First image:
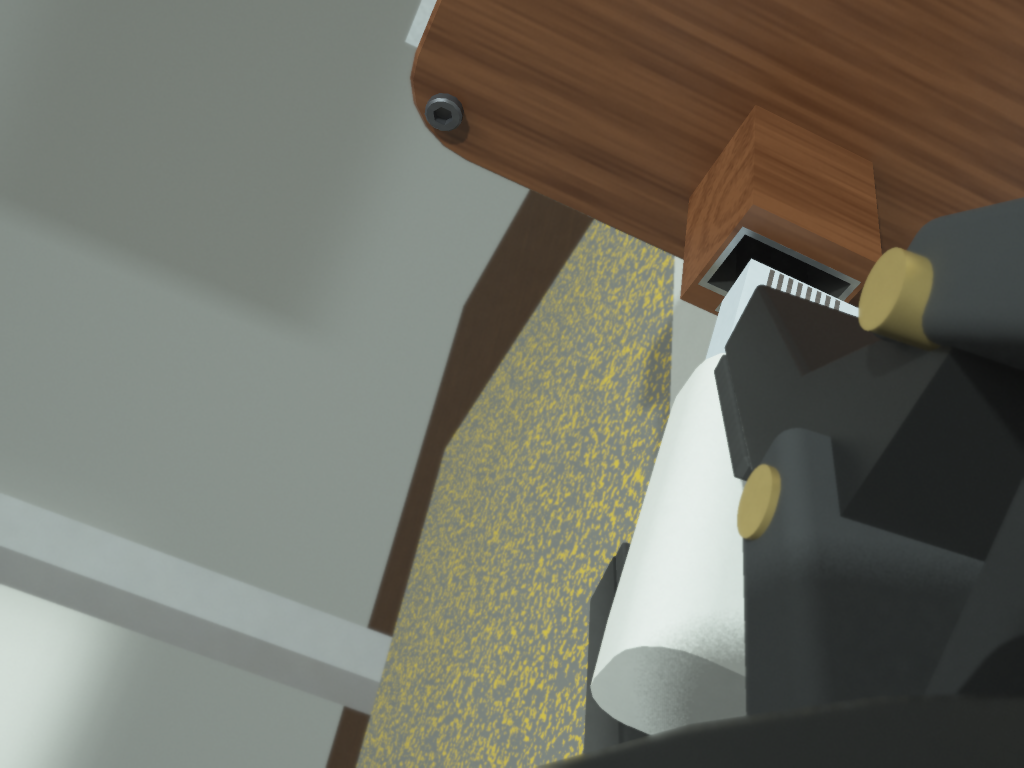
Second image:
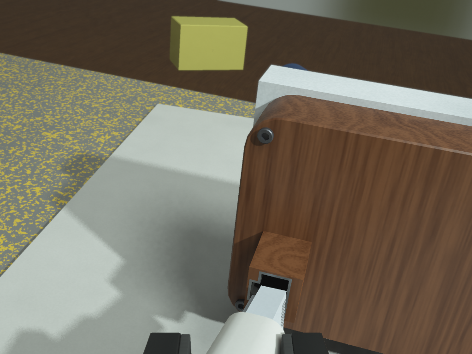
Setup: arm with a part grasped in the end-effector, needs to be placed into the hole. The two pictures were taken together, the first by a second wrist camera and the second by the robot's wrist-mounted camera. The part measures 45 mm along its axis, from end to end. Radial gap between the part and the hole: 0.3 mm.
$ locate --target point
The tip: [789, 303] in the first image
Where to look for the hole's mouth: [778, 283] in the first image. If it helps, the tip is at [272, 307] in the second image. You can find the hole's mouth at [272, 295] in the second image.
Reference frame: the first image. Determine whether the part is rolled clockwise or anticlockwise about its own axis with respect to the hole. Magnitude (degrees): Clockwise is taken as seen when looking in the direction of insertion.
anticlockwise, 6°
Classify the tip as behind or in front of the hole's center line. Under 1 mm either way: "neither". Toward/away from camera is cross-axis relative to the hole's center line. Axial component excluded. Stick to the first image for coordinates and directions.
neither
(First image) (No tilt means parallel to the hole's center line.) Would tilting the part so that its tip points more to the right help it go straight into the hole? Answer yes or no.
no
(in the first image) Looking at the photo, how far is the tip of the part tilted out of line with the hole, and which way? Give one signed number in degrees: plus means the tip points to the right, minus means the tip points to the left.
9°
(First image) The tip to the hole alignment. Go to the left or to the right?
left
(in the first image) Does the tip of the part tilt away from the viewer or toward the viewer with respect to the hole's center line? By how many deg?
toward, 1°
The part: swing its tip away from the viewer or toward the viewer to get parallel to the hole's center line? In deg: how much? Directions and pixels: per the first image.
away, 1°
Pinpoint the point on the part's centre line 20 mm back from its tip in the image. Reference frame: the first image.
[755, 455]
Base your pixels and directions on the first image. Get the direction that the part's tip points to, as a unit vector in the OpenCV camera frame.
[0.31, -0.71, 0.63]
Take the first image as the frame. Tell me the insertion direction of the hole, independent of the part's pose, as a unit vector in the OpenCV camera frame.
[0.16, -0.71, 0.68]
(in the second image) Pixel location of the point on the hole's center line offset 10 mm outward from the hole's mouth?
[264, 321]
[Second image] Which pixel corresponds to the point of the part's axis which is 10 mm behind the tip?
[261, 329]
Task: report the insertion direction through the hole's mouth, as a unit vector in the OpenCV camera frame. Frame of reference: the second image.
[0.25, -0.43, 0.86]
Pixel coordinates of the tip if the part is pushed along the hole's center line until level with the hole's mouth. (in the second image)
[275, 298]
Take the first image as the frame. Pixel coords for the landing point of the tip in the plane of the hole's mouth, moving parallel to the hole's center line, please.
[789, 280]
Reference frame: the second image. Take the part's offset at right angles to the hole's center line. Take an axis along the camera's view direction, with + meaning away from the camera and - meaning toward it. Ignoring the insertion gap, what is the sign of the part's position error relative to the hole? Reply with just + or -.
+
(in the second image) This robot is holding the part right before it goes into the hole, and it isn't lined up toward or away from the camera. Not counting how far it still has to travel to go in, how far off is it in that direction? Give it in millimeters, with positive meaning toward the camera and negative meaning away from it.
-1 mm
